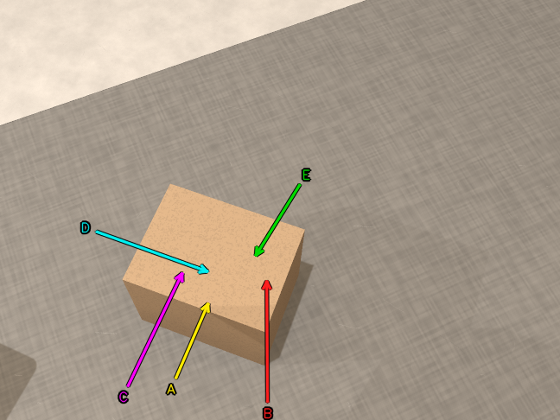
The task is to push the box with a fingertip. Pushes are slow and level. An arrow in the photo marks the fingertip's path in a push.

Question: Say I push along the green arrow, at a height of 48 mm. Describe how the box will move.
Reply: It slides, and turns clockwise by about 15° (seen from above).

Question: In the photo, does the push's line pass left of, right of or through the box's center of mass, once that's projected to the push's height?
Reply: Right of it

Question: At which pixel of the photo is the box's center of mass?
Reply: (218, 277)
